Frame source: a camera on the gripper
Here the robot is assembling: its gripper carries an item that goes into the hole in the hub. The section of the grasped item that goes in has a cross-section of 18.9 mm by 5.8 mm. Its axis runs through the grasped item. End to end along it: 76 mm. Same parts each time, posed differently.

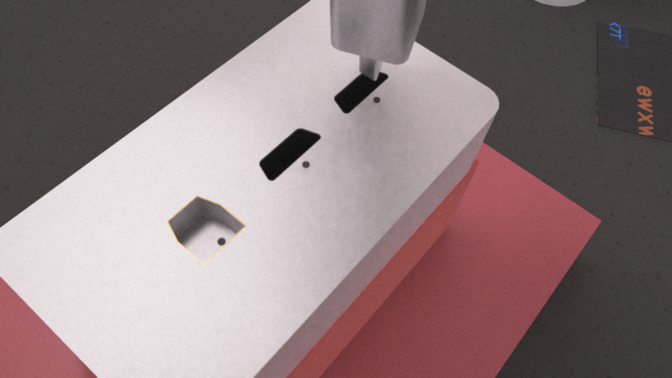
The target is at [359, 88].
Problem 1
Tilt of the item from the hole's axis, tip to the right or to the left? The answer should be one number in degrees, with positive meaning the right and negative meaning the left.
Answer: 3
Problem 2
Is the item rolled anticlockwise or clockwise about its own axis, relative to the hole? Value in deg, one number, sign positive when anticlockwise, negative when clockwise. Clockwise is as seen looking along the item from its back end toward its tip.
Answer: 22
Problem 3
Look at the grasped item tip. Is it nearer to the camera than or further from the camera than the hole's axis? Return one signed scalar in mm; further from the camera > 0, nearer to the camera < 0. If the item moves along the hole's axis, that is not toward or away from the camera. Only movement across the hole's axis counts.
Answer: 5.0

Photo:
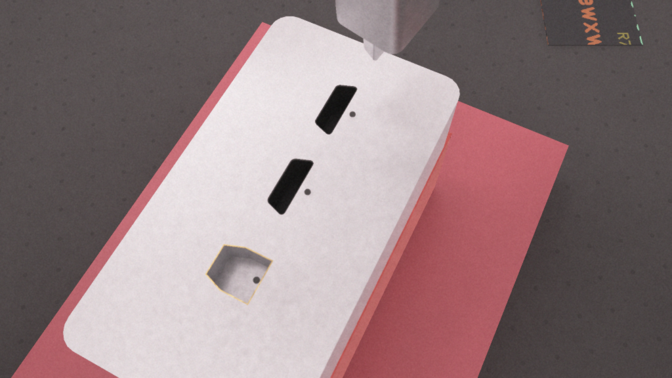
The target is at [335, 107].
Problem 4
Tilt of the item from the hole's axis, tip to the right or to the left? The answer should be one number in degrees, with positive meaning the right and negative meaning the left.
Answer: 2
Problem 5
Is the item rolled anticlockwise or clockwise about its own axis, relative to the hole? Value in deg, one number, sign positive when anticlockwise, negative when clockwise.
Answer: -11
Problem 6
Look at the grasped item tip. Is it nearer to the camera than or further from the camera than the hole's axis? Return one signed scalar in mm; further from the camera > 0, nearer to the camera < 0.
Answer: 7.6
